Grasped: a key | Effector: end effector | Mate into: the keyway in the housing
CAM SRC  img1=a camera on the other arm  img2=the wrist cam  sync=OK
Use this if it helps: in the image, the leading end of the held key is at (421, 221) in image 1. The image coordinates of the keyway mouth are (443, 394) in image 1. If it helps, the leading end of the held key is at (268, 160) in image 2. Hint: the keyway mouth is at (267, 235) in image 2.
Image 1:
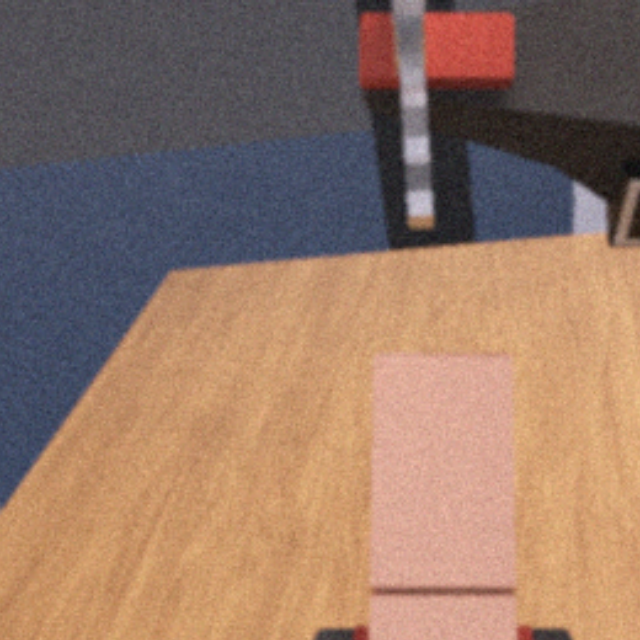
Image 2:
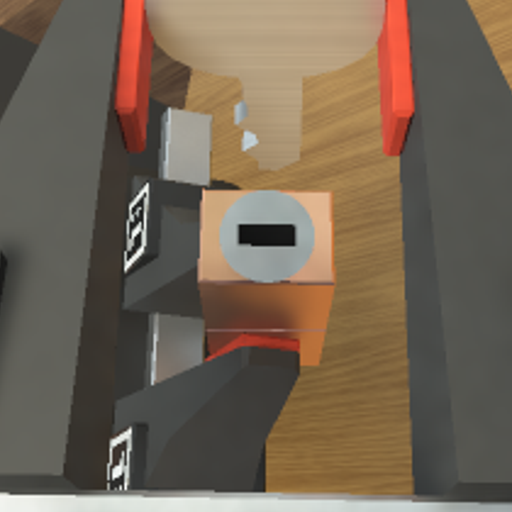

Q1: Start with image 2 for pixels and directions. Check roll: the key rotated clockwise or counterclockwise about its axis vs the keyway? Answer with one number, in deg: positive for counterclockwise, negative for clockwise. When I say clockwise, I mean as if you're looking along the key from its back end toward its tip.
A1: 0
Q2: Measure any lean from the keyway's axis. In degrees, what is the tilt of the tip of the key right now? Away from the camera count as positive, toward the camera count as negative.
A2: -3°
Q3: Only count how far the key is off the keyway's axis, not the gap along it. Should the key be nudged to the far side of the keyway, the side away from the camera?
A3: No
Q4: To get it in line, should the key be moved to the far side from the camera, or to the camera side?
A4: To the camera side, 2.6 mm.
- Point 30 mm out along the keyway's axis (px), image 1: (443, 160)
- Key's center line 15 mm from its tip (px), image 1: (414, 108)
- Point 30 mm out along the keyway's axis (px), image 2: (268, 153)
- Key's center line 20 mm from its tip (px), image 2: (266, 83)
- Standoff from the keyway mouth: 21.9 mm
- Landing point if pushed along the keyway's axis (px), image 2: (267, 218)
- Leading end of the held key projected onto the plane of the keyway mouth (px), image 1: (420, 394)
